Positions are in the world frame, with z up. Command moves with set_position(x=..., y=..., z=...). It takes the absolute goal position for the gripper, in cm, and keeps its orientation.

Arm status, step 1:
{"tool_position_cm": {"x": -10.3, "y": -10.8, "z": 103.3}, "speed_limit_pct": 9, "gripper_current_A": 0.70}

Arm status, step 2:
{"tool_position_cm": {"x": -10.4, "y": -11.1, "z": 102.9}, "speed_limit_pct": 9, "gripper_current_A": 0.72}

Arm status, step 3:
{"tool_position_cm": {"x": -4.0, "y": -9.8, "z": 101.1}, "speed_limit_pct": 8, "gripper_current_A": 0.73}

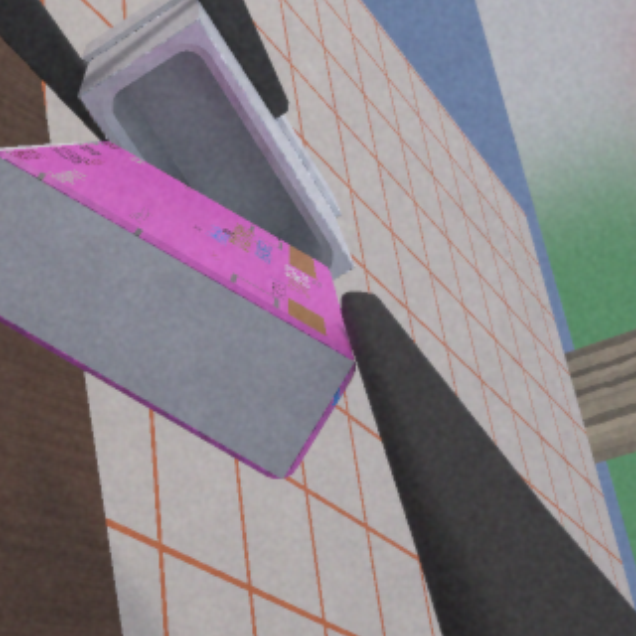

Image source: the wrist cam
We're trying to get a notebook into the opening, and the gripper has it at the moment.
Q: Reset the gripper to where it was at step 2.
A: set_position(x=-10.4, y=-11.1, z=102.9)
